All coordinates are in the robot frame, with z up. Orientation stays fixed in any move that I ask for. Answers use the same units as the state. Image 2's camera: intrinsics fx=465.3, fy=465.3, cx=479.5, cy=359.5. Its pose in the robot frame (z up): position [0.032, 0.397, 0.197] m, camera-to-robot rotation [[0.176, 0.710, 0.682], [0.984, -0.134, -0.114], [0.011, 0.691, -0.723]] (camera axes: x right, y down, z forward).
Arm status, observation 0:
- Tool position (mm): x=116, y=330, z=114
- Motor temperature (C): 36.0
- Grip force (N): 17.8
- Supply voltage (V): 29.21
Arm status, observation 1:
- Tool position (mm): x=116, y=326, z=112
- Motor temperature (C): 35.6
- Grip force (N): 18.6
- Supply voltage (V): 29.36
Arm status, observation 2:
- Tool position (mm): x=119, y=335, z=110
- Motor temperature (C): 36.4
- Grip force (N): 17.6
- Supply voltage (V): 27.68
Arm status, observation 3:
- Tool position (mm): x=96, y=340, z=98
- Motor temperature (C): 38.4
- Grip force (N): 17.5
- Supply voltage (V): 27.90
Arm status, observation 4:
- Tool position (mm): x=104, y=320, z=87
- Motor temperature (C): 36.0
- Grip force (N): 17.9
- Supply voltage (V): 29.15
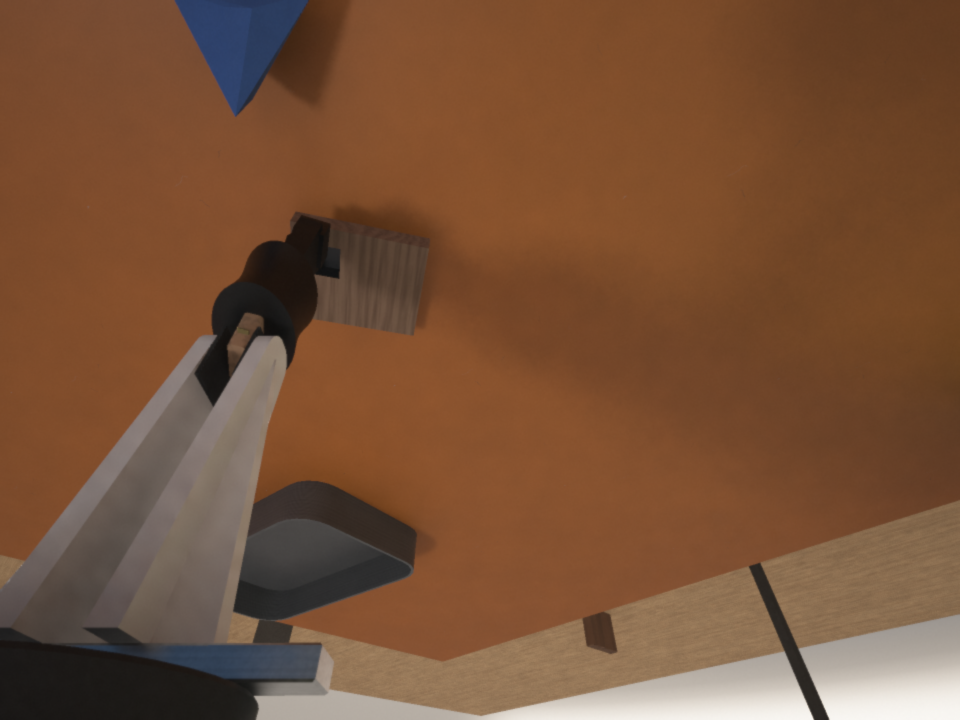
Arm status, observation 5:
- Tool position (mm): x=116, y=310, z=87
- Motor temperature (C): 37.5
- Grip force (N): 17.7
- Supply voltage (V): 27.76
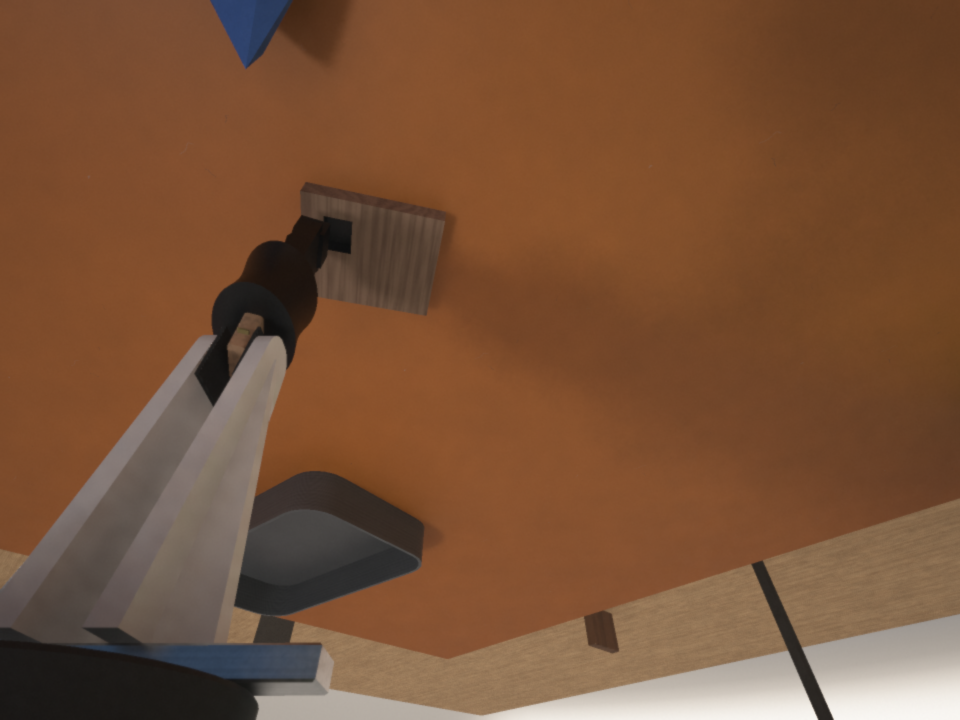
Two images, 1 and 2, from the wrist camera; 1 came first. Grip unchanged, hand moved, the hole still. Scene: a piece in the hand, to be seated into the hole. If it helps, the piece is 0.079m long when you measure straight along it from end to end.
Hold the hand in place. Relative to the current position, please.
x=0, y=0, z=0
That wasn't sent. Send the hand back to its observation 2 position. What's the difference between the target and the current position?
x=3, y=25, z=23
